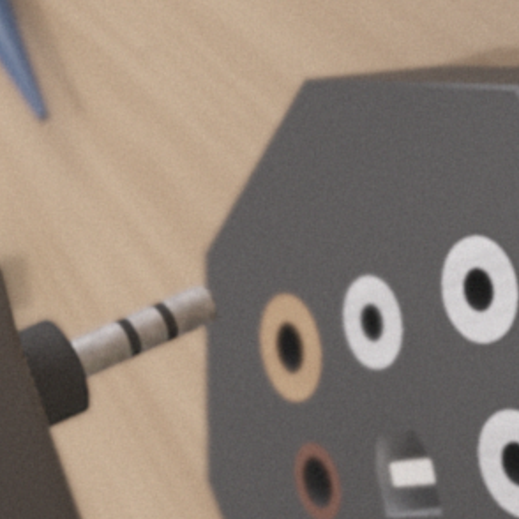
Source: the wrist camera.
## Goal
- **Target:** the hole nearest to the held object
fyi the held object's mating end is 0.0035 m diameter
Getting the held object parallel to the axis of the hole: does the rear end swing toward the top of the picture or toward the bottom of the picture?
Up

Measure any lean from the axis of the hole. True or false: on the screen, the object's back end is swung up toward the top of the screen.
False

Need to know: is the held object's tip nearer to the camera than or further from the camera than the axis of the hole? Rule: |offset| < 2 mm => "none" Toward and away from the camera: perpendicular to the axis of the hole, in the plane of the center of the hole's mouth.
Further
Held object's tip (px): (209, 301)
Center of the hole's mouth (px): (478, 289)
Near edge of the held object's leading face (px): (216, 301)
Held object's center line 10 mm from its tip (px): (106, 347)
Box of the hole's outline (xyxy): [462, 266, 495, 312]
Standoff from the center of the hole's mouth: 23 mm
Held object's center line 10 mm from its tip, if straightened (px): (99, 316)
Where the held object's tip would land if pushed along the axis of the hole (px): (452, 269)
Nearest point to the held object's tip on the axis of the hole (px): (229, 324)
